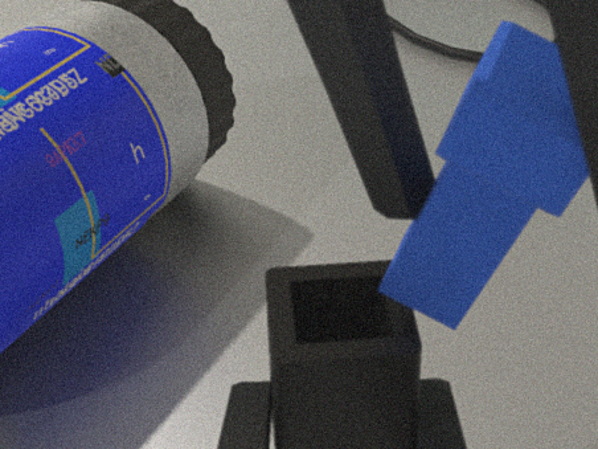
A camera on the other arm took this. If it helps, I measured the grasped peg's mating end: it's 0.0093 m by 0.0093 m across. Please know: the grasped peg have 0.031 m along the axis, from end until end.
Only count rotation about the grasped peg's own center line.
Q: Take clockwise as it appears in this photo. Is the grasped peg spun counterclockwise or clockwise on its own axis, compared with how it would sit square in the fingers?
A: Counterclockwise
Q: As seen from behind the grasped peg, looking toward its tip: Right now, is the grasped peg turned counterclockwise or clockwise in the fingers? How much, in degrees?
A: Counterclockwise, 17°
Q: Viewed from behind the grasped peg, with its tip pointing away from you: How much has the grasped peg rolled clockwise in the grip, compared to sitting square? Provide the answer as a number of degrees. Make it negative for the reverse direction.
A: -17
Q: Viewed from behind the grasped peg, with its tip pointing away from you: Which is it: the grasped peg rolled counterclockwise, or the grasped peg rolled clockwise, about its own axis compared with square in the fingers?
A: Counterclockwise
